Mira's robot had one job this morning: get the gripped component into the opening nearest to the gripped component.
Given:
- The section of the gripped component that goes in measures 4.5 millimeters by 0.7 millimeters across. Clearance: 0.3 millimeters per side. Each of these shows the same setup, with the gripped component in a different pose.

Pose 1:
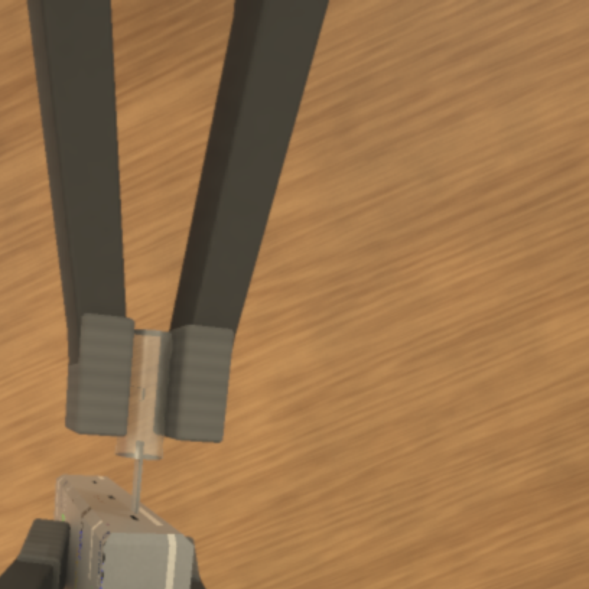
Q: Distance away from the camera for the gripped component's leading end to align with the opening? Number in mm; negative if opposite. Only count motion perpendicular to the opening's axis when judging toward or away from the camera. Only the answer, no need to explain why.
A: 0
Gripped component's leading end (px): [134, 511]
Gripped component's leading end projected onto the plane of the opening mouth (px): [134, 517]
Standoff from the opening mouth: 1 mm

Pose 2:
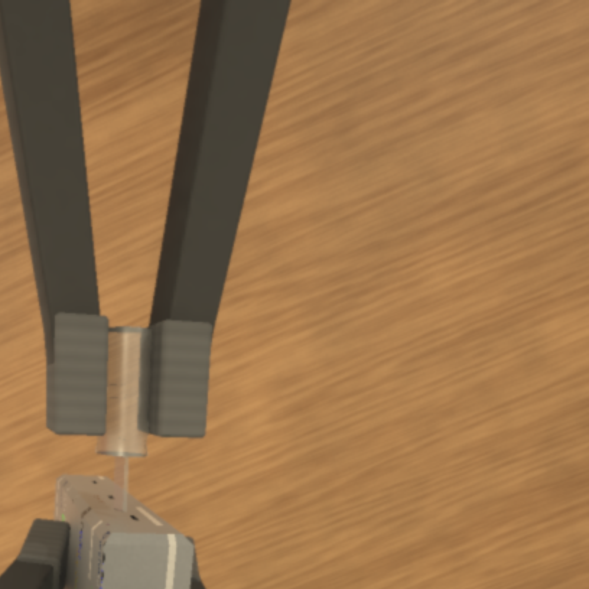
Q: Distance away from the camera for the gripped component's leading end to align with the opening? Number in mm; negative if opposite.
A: 1
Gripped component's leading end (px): [119, 510]
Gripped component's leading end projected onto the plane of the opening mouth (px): [118, 517]
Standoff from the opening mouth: 1 mm

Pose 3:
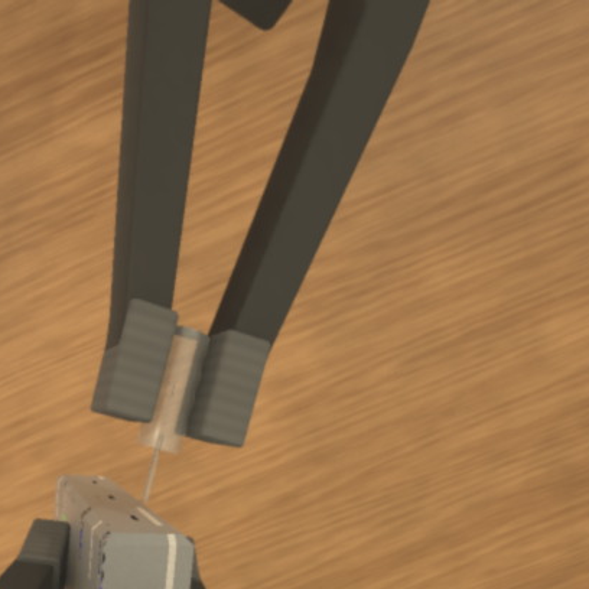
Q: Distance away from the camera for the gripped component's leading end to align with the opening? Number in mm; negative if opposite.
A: -2
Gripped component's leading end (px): [144, 502]
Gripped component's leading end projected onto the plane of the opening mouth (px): [143, 516]
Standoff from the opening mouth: 3 mm

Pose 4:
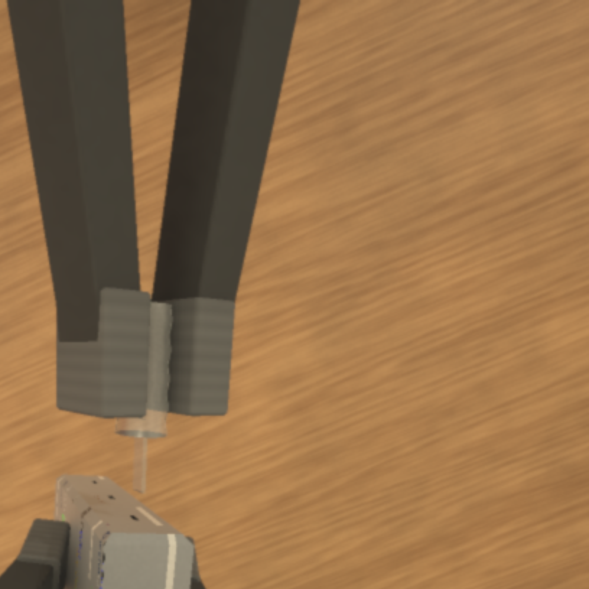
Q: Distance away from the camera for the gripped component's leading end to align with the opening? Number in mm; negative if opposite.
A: 2
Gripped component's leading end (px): [138, 491]
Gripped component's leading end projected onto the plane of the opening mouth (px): [136, 519]
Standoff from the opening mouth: 6 mm

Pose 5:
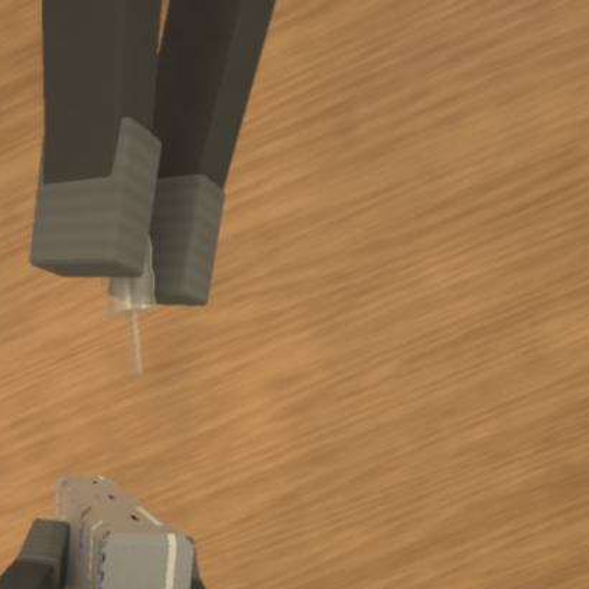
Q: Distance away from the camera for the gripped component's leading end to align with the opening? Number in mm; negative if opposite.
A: 2
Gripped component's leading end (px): [135, 374]
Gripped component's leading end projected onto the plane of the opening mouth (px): [125, 519]
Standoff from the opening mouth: 28 mm

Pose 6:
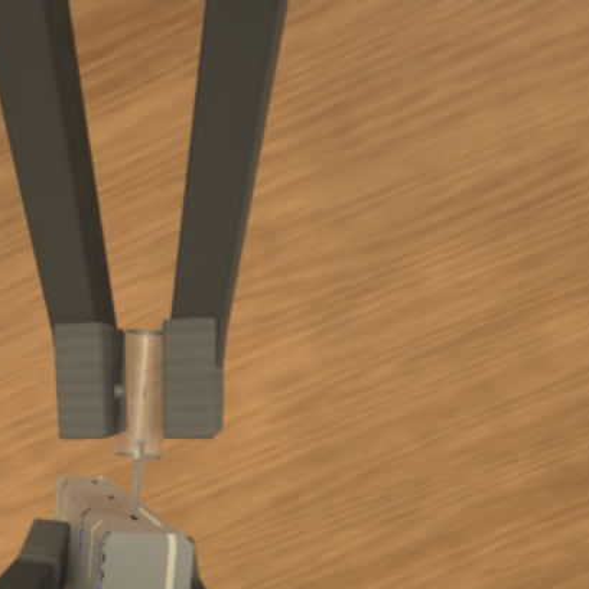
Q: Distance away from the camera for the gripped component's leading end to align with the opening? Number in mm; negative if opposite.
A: 0
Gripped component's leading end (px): [134, 511]
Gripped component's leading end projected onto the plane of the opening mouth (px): [133, 517]
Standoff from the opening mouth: 1 mm

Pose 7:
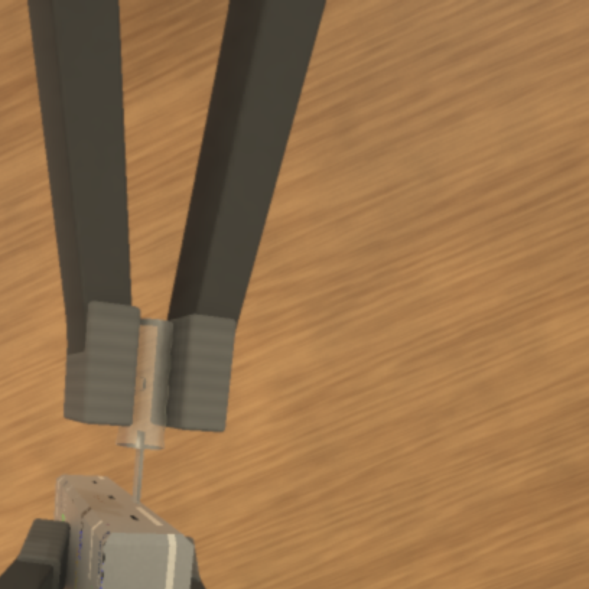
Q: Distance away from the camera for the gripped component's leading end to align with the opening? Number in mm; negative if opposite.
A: 0
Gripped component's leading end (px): [135, 502]
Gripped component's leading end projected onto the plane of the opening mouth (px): [134, 517]
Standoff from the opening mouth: 3 mm
